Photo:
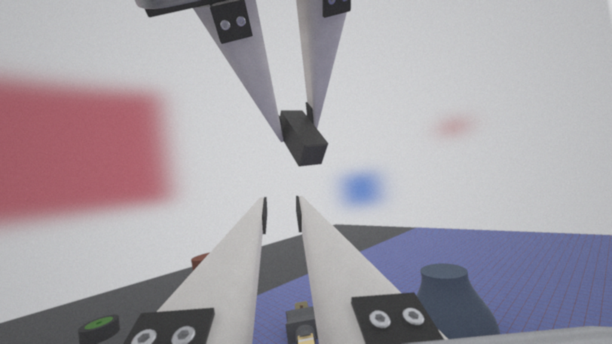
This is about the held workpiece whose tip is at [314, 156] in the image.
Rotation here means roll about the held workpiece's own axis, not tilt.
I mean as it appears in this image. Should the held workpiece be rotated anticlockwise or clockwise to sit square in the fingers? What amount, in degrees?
Anticlockwise, 20°
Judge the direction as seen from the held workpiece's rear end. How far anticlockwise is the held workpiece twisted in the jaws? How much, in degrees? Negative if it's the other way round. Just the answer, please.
20
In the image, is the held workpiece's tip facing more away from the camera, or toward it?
Toward
